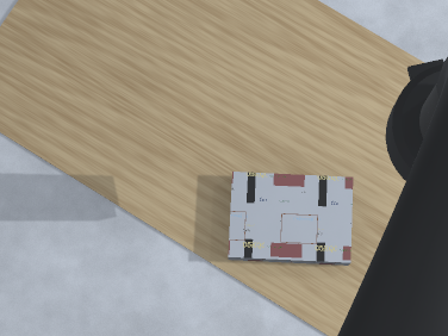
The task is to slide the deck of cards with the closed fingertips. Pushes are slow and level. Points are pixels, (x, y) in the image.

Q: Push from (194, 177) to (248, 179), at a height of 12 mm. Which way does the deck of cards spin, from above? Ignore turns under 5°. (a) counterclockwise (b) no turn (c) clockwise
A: c
